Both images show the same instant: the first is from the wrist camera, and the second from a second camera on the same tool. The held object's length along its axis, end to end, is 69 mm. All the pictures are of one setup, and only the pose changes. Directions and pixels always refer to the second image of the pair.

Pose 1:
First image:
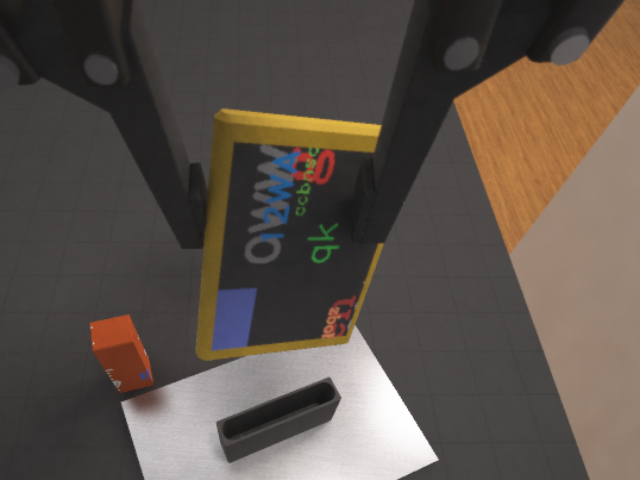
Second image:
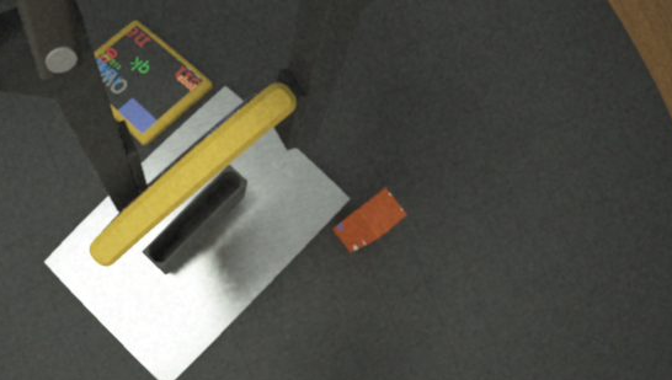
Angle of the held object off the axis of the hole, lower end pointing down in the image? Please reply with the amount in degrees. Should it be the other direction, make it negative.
-23
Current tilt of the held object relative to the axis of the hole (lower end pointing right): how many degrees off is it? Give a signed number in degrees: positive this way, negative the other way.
-1
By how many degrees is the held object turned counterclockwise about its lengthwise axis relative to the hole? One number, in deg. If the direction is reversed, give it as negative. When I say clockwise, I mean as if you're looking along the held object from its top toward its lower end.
-5
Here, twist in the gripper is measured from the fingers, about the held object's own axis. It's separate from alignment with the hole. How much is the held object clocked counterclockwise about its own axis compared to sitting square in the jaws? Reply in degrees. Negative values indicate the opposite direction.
+22
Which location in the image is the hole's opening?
(194, 215)

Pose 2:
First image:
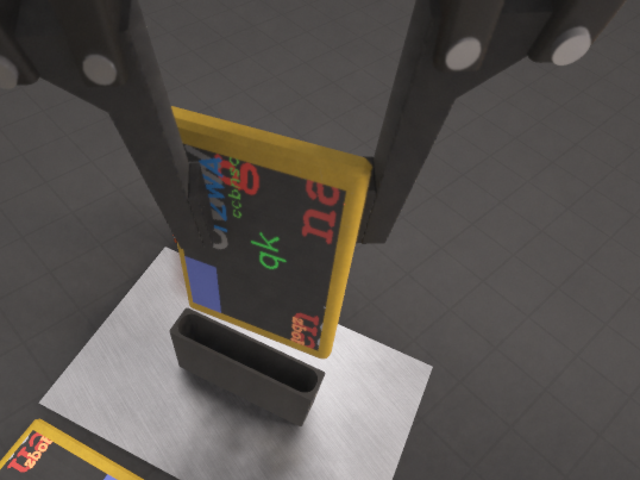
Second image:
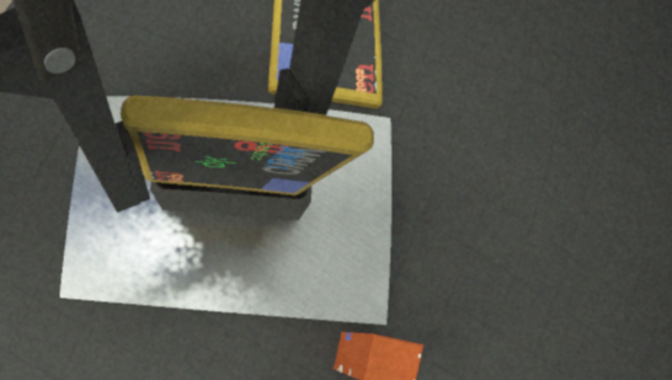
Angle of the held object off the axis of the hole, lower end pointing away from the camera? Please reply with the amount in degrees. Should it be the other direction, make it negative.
+7
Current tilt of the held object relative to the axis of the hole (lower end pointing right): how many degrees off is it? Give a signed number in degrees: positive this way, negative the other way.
-5
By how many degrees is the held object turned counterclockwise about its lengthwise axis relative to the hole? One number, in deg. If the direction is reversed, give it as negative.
0
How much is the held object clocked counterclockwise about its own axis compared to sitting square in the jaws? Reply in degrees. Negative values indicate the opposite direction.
-26
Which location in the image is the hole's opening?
(231, 180)

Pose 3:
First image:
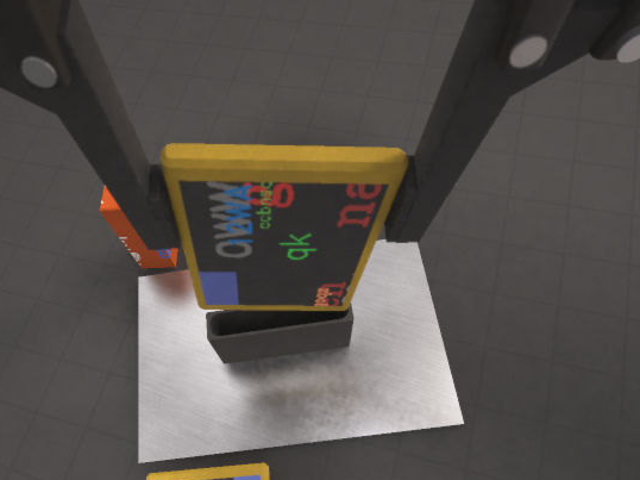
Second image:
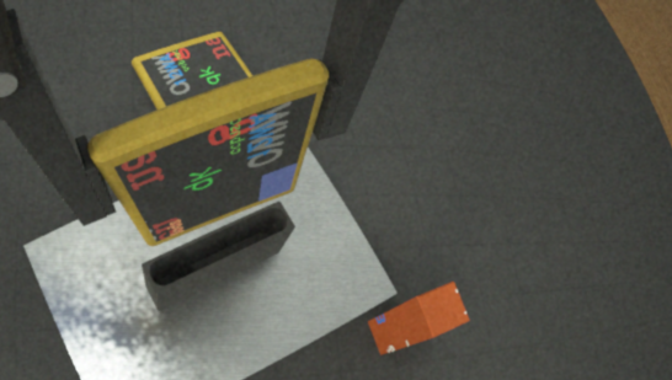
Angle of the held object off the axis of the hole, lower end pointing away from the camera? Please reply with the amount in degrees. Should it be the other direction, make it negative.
+6
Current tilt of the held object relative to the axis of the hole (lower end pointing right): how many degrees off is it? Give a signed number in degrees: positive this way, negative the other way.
+6
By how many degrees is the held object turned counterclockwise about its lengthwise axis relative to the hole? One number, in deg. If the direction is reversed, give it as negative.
-6
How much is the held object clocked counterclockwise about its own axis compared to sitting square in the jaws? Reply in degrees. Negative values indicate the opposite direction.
0
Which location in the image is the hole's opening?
(220, 244)

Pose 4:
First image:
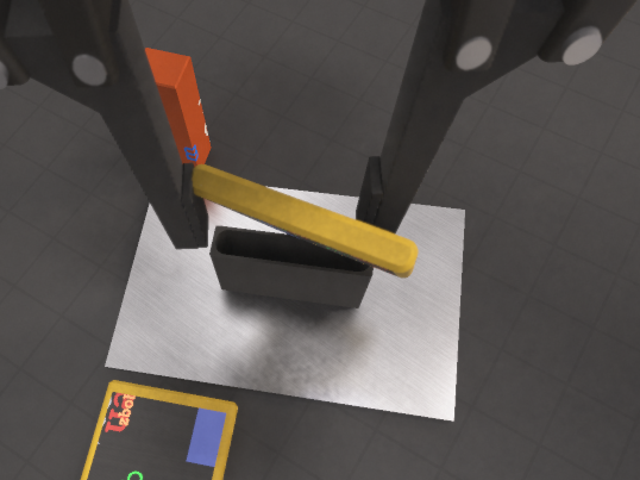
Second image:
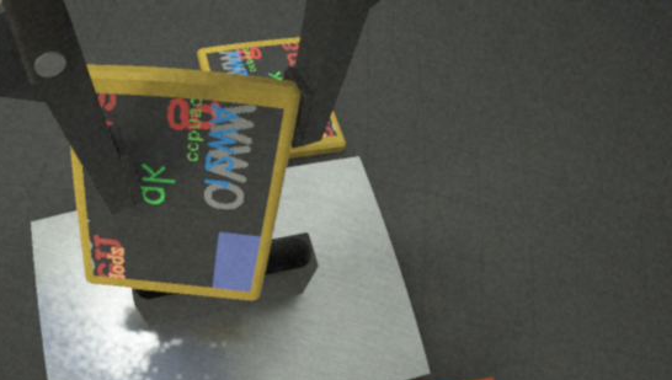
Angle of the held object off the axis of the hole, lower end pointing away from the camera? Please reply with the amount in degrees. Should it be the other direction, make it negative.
-27
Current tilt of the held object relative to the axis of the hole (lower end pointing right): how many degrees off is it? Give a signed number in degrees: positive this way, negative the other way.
-9
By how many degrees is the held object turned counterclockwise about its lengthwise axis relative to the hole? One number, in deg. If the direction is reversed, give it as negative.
-17
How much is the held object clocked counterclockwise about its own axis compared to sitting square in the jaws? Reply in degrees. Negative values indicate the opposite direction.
-23
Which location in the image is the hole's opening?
(223, 268)
